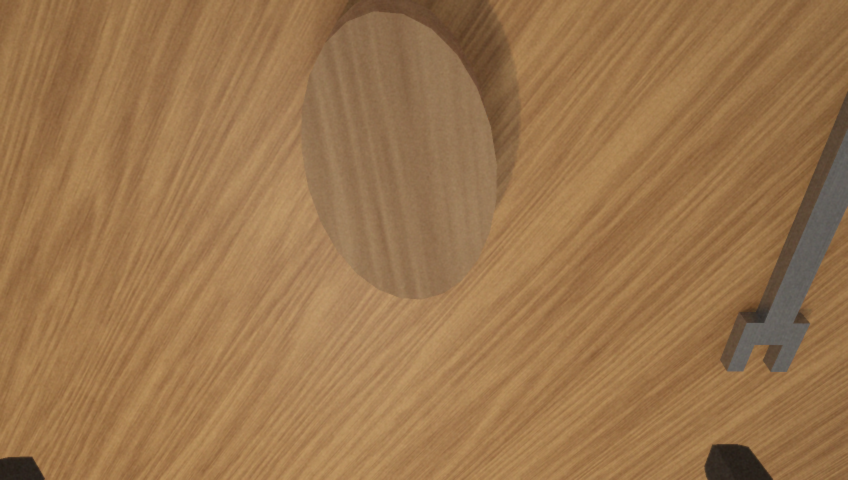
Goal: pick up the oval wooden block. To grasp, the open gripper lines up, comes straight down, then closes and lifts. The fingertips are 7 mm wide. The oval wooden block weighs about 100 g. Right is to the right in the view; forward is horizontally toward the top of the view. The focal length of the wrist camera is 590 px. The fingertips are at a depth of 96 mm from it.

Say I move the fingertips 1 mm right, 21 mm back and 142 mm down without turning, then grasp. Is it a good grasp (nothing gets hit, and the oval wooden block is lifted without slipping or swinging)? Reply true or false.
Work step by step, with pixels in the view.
Open fingertips: (262, 184) and (546, 178)
Their height above the table: 16 mm
Way in: clear.
The fingers overlap it by 12 mm from their tips.
Width at the pads: 68 mm
Once gripped, the pads press on it about 5° from head-on.
Weight: about 100 g
Center of mass: (402, 159), 9 mm horizontally from the middle of where it's gripped
The pads can hold that.
Answer: true
